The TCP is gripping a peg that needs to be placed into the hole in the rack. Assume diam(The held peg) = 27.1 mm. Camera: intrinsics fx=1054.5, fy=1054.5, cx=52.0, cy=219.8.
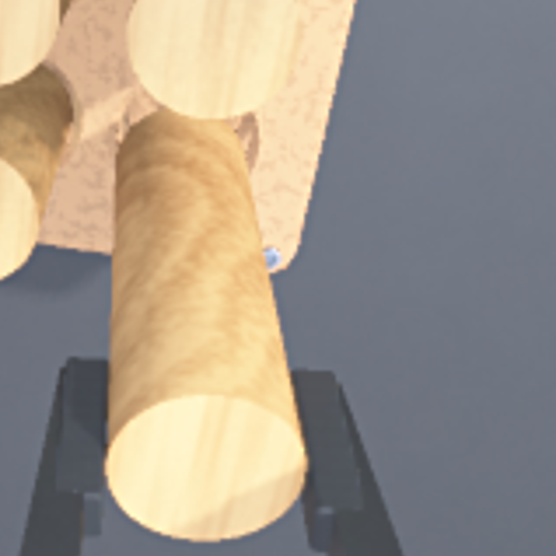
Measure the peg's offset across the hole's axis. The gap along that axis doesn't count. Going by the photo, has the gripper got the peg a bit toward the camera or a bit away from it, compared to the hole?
A bit away from the camera, 2.6 mm.
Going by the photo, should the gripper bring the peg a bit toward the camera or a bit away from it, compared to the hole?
A bit toward the camera, 2.6 mm.
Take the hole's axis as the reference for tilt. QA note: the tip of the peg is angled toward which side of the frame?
Left
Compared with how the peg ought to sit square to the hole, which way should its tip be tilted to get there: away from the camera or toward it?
Away from the camera
